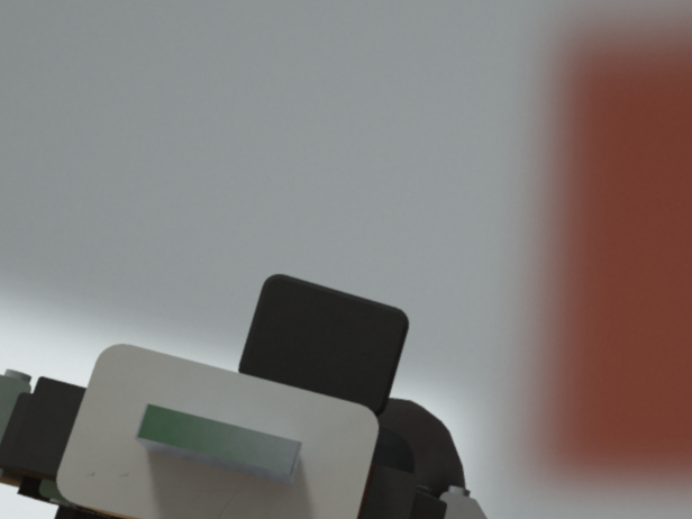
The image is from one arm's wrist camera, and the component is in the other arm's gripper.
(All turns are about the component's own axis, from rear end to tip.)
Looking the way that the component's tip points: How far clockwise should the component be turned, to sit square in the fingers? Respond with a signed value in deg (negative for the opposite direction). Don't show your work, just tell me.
-1
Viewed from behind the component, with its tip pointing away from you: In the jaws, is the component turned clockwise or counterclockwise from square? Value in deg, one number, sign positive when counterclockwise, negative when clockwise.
-1
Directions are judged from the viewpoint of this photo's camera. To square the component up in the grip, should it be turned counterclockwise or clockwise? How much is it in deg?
Clockwise, 1°
